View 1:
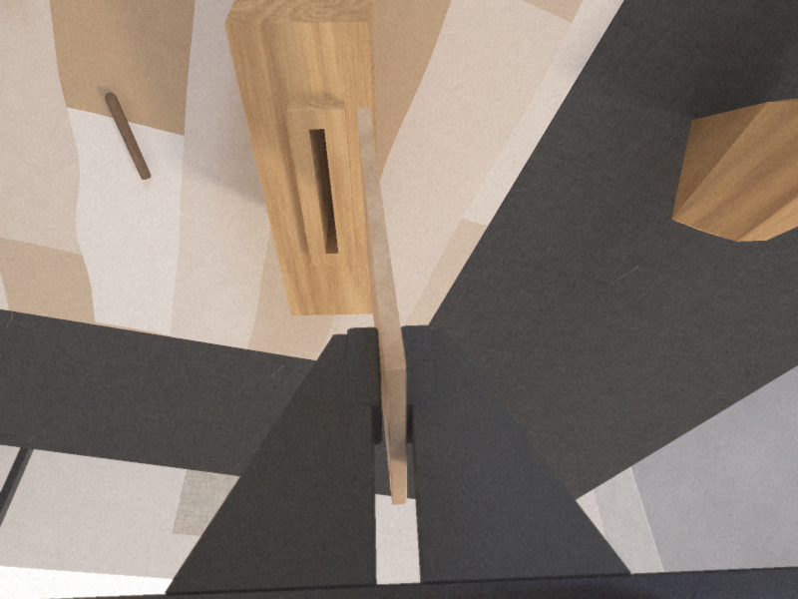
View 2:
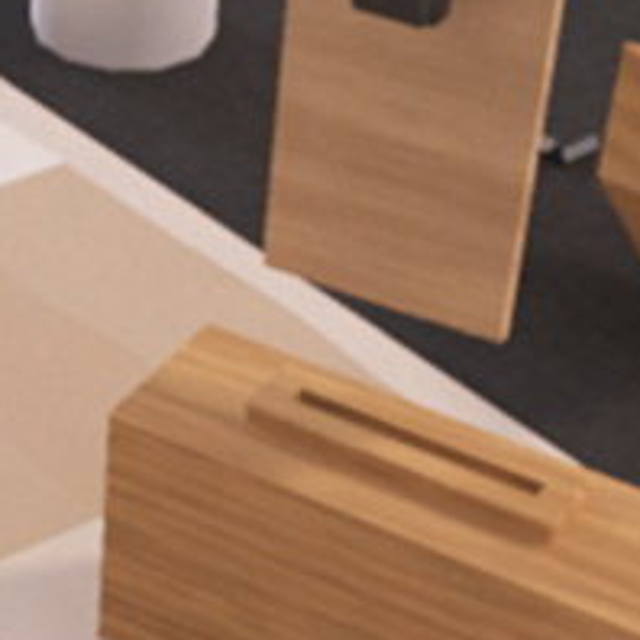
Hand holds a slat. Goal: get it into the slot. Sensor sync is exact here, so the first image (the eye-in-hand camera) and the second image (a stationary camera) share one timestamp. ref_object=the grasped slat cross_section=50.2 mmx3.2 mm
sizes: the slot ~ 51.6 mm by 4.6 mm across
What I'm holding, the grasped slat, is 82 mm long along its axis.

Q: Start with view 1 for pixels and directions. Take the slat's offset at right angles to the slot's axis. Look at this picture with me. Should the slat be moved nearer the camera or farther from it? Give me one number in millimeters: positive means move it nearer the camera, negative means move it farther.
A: -18.5 mm
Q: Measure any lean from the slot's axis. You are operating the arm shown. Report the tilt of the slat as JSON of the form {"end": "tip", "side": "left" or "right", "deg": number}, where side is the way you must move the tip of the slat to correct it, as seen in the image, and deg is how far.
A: {"end": "tip", "side": "right", "deg": 4}
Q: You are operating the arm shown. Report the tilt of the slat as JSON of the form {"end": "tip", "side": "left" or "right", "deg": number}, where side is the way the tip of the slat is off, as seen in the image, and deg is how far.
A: {"end": "tip", "side": "left", "deg": 4}
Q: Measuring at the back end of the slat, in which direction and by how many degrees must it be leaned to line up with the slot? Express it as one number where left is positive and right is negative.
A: +4°
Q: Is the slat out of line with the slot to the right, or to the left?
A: right
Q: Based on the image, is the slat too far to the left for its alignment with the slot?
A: No
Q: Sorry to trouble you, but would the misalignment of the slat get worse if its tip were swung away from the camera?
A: Yes
